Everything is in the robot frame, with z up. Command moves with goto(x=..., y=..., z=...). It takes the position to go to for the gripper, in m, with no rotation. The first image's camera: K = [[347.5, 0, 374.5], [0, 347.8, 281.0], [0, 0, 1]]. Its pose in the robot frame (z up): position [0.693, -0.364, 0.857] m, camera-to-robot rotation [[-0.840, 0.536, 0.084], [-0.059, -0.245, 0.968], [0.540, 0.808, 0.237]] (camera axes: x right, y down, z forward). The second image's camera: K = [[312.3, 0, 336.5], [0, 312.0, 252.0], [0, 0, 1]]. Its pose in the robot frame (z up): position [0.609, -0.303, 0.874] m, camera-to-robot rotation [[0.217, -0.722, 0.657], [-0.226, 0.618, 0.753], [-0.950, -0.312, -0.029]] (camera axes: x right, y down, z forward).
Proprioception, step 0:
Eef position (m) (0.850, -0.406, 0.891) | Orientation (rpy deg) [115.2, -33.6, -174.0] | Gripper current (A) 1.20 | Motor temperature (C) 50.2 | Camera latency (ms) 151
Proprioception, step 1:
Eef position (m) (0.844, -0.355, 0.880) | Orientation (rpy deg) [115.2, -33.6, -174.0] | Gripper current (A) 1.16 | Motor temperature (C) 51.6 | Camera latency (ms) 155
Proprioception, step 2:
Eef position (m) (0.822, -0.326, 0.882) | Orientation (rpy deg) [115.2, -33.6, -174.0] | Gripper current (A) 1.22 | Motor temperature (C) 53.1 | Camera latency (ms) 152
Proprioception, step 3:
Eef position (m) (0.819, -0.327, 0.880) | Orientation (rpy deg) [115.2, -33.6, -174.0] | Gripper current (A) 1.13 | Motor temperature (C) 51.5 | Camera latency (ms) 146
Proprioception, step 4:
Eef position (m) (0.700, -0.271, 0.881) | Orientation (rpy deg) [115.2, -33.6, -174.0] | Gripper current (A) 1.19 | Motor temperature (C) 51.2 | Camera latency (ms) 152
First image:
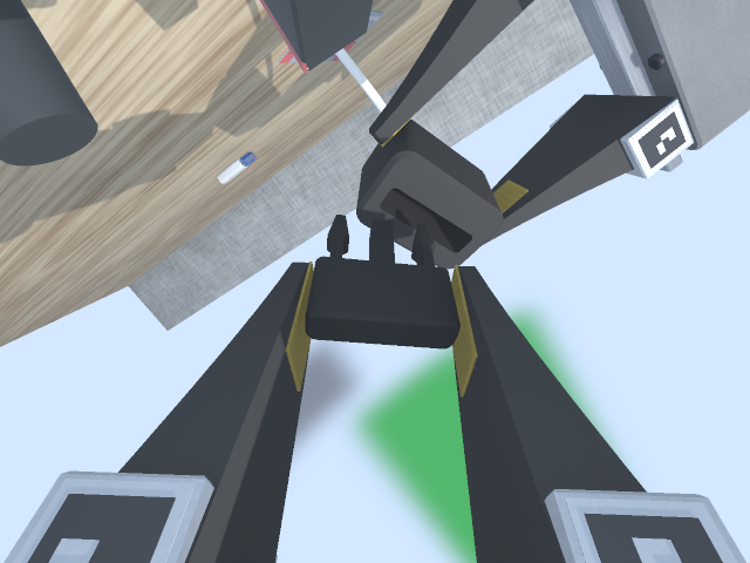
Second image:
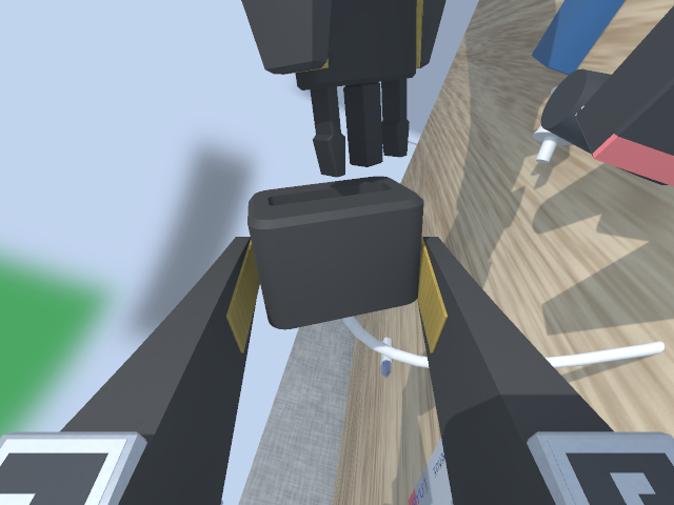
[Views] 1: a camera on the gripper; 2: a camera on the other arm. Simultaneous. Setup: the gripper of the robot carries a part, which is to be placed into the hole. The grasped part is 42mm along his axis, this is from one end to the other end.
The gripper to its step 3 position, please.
goto(x=0.819, y=-0.327, z=0.880)
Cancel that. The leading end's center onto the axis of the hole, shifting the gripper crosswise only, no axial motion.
goto(x=0.687, y=-0.272, z=0.890)
